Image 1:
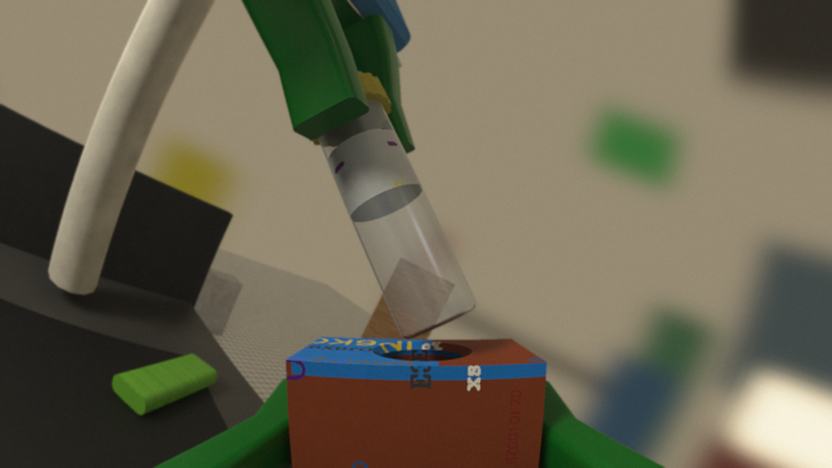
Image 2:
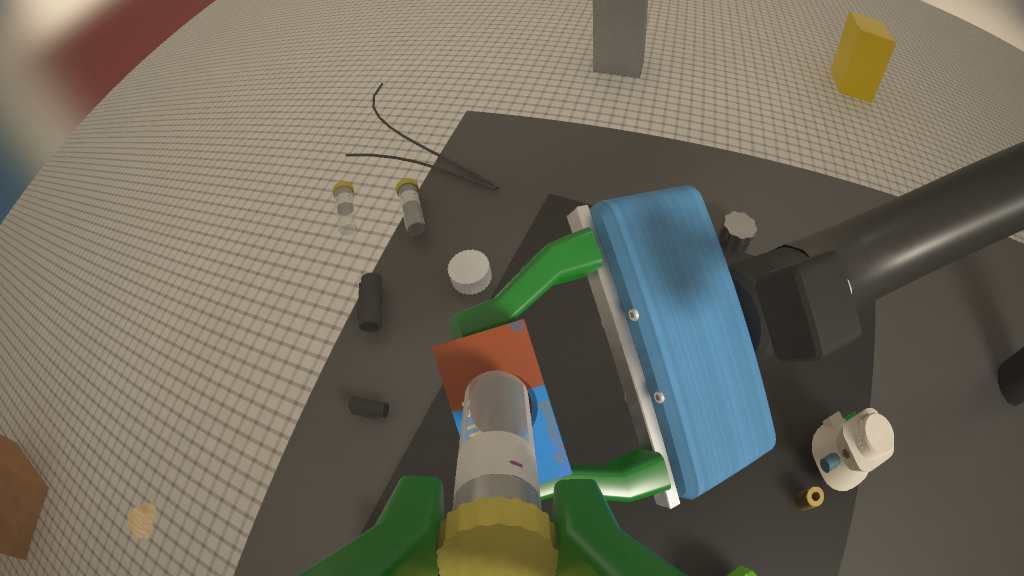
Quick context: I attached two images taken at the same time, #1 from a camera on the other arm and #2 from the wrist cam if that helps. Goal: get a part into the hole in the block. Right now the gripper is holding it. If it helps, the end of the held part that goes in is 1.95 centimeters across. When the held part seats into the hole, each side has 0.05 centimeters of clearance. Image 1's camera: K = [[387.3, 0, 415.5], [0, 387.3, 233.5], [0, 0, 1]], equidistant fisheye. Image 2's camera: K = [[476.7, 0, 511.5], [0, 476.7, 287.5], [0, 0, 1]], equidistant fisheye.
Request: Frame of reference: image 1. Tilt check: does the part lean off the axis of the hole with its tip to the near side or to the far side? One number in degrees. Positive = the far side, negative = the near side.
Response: -5
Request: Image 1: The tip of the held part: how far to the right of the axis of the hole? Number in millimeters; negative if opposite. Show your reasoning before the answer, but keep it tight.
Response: Tip at (441, 323), hole at (422, 350)
Gap along the axis ≈ 6.5 mm
Pushed straight in, it lands at (441, 350)
Its miss has a component of 18.8 px right
Scale that way ≈ 4.2 px/mm
Offset = 18.8 / 4.2 = 4.5 mm
Answer: +4.5
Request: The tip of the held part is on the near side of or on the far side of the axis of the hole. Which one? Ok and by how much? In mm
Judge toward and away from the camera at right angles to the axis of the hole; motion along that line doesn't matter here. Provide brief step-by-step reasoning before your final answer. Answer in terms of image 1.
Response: Tip at (441, 323), hole at (422, 350)
Gap along the axis ≈ 6.5 mm
Pushed straight in, it lands at (441, 350)
Its miss has a component of 0.0 px to the near side
Scale that way ≈ 0.81 px/mm
Offset = 0.0 / 0.81 = 0.0 mm
Answer: 0.0 mm
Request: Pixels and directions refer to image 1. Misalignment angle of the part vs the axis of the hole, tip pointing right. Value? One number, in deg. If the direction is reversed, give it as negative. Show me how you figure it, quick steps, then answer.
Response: Tip at (441, 323)
50 mm back along its center line: (360, 145)
If it were straight, that would be at (441, 121)
The difference has a component of 82.3 px left
At about 3.88 px/mm, that's 82.3 / 3.88 = 21.2 mm
Its rear end leans asin(21.2 / 50) = 25° that way, so its tip points right
Answer: +25
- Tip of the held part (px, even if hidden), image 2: (496, 396)
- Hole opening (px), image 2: (500, 408)
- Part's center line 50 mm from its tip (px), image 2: (497, 511)
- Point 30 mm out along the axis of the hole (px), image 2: (497, 421)
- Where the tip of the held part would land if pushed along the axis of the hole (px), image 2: (497, 394)
